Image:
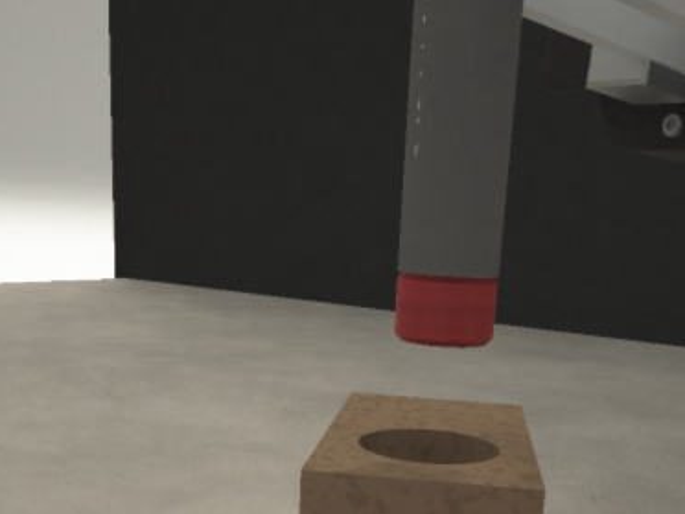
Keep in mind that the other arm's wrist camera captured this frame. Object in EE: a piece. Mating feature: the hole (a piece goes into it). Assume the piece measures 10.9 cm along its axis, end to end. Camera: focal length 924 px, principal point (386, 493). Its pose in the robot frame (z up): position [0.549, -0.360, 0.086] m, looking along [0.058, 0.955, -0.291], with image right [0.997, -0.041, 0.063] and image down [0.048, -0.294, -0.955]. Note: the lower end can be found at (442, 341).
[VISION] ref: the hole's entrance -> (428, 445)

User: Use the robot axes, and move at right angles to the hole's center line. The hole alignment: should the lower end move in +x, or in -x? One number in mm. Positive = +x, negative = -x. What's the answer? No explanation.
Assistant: -1.1

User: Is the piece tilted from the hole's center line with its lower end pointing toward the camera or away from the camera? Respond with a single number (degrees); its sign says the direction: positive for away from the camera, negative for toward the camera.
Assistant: 0

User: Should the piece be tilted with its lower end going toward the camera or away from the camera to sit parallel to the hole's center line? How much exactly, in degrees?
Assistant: 0 degrees

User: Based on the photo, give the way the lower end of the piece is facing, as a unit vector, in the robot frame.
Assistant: [0.00, 0.00, -1.00]

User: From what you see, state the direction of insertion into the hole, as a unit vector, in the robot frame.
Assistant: [0.00, 0.00, -1.00]

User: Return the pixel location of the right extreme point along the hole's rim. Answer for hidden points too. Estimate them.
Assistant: (499, 450)

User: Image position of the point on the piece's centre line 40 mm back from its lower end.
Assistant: (462, 76)

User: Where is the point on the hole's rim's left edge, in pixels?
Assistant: (358, 439)

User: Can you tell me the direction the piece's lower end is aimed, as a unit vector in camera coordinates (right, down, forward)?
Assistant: [-0.06, 0.96, 0.29]

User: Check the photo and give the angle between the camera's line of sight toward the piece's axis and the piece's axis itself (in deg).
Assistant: 83 degrees

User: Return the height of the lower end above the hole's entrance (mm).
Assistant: 17.2 mm

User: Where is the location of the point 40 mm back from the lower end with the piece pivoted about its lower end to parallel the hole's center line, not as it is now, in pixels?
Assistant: (464, 76)

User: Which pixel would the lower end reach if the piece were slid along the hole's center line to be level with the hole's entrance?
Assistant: (434, 443)
